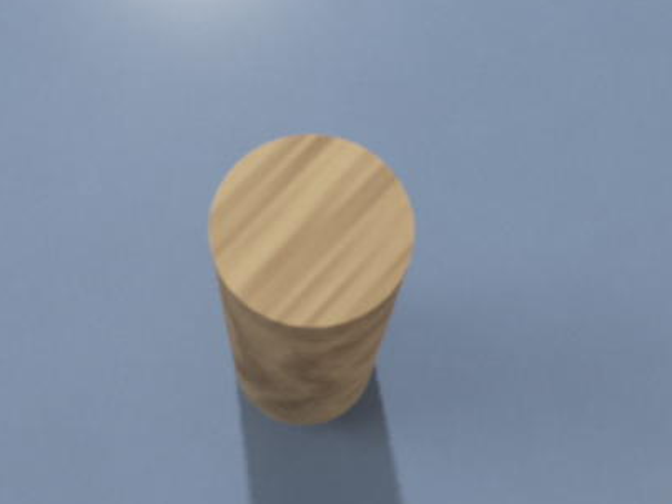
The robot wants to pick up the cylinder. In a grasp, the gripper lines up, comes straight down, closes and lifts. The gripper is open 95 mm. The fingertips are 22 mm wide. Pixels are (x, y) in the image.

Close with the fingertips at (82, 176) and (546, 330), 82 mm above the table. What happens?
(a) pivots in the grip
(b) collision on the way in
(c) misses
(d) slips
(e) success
e
